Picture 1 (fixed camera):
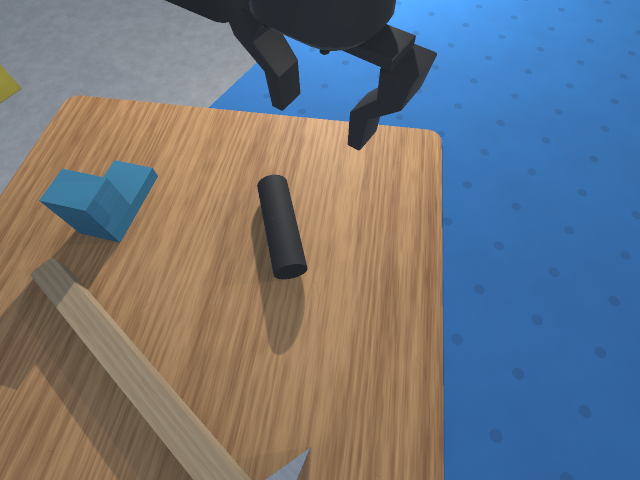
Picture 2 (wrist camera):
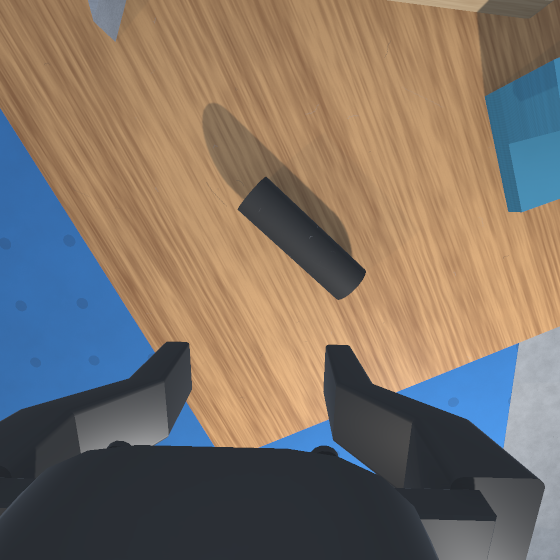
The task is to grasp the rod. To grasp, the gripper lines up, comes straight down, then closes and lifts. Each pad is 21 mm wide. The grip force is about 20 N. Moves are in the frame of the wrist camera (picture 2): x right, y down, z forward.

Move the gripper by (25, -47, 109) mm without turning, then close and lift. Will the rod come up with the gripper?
No.

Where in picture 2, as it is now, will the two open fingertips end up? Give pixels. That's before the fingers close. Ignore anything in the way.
(266, 261) and (337, 262)

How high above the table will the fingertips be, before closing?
9 mm

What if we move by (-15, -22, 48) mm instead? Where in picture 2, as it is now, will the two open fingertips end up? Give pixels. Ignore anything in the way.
(188, 302) and (283, 303)

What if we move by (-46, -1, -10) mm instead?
(52, 371) and (197, 374)

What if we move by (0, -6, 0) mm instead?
(190, 352) and (324, 355)

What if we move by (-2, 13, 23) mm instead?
(200, 381) and (312, 383)

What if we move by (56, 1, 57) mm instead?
(317, 340) and (408, 342)

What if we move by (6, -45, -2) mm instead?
(205, 250) and (341, 252)

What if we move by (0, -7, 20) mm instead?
(203, 340) and (318, 342)

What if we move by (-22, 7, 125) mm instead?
(207, 331) and (273, 333)
